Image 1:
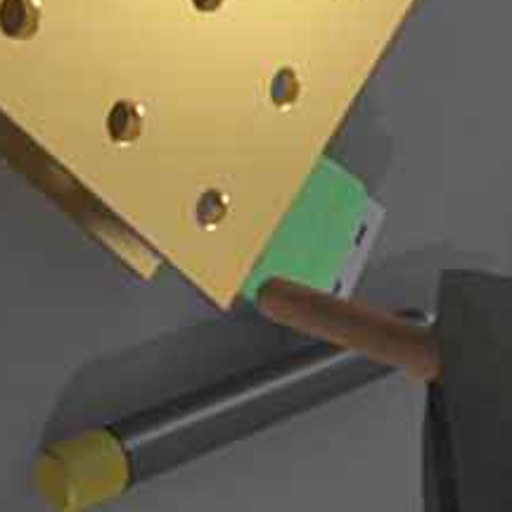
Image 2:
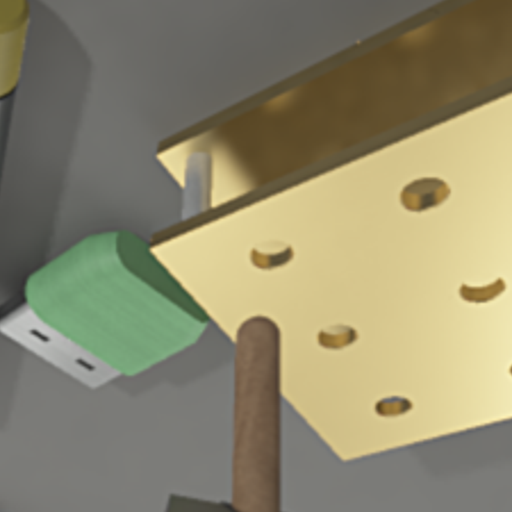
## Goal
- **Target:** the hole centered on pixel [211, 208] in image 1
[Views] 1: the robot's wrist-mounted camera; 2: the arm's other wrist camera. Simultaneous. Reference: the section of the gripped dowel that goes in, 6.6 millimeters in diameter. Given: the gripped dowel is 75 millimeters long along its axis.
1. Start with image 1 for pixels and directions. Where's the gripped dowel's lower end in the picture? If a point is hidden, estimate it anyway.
(261, 292)

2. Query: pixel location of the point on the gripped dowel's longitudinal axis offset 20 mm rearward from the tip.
(360, 328)

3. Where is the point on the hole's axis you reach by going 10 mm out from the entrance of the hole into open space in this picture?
(251, 220)

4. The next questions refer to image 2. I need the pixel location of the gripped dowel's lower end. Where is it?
(258, 320)

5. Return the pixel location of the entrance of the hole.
(271, 255)

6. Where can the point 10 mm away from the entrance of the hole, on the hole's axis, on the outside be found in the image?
(271, 301)

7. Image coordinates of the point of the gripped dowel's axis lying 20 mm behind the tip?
(257, 432)

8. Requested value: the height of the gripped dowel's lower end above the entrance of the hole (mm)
24.4

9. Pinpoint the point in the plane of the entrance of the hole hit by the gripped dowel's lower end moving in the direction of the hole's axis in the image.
(259, 200)

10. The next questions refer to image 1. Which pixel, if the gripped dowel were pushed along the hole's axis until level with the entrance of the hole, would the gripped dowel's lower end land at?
(160, 255)

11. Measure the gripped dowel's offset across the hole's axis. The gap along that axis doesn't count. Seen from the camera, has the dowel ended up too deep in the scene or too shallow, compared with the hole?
Too shallow

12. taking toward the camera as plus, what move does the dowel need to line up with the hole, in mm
-8.0 mm

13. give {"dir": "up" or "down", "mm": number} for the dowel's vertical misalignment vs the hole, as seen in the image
{"dir": "down", "mm": 10.4}

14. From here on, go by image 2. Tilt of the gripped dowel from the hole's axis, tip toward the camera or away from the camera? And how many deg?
0°
